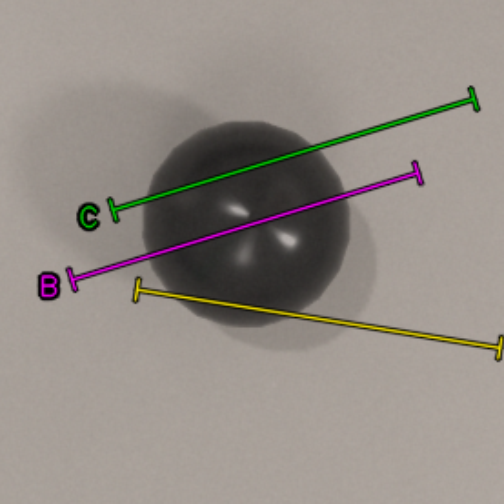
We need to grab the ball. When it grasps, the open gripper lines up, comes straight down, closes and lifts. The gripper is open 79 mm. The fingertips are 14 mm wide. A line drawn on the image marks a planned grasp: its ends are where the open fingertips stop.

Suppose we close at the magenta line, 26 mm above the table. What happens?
It's held firmly, and lifts cleanly.
